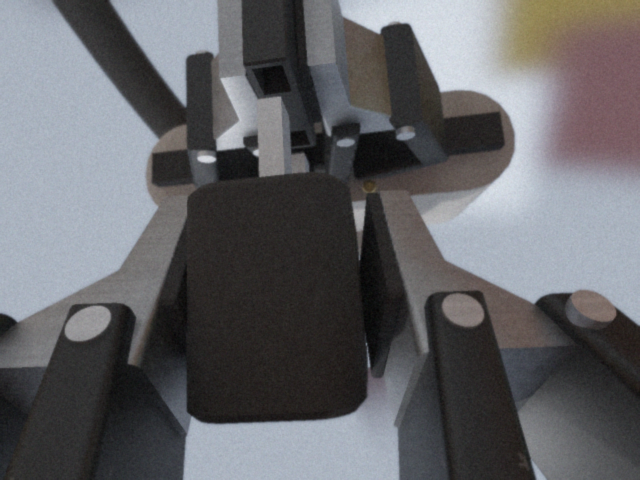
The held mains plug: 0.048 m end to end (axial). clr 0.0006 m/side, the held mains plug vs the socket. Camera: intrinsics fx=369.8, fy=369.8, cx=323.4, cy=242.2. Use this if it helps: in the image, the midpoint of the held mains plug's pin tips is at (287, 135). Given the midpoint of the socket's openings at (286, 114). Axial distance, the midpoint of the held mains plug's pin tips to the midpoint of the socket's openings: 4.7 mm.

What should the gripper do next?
It's lined up and straight, so slide it straight in.
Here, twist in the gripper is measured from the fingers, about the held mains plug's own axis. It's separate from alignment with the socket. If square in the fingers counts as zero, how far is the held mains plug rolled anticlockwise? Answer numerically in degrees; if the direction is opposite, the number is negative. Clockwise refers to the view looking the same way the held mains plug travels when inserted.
9
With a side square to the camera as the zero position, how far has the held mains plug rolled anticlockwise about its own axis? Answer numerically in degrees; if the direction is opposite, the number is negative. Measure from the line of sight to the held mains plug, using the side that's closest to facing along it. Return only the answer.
11
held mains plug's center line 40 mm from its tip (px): (298, 342)
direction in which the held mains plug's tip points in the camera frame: [-0.07, -0.98, 0.19]
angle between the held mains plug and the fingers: 35°
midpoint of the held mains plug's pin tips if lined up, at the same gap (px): (287, 135)
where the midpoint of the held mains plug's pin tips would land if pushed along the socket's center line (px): (286, 114)
